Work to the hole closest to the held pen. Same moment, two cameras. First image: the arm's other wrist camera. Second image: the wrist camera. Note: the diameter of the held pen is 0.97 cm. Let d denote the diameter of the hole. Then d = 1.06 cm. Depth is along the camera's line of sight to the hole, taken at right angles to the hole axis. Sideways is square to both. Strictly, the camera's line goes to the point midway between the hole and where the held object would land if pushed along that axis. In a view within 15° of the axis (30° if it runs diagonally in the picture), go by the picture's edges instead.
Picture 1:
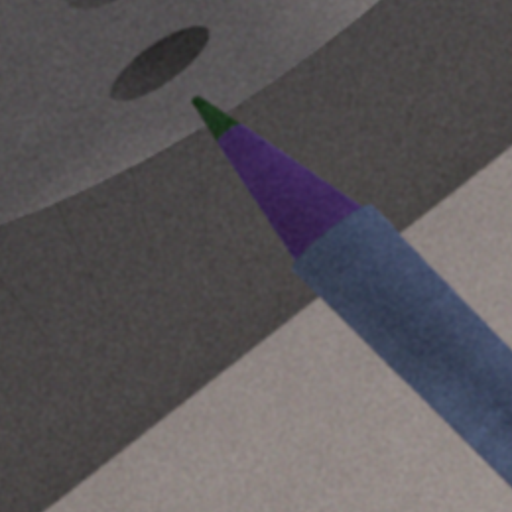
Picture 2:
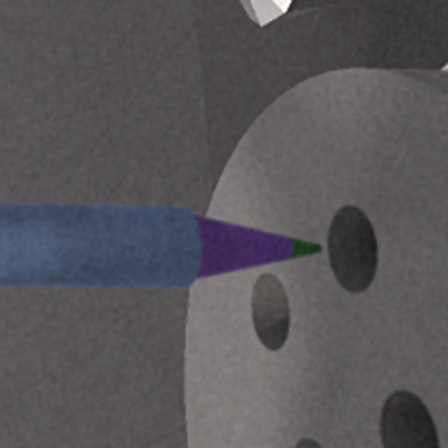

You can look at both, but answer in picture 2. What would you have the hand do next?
It's lined up and straight, so guide it straight in.
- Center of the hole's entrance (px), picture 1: (161, 63)
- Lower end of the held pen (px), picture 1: (195, 98)
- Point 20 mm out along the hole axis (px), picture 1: (324, 227)
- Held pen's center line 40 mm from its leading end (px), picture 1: (502, 409)
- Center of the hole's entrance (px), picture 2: (351, 249)
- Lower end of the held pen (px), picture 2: (320, 248)
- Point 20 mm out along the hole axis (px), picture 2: (191, 247)
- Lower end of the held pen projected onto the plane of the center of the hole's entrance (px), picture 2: (352, 248)
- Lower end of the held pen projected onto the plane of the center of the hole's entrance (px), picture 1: (160, 64)
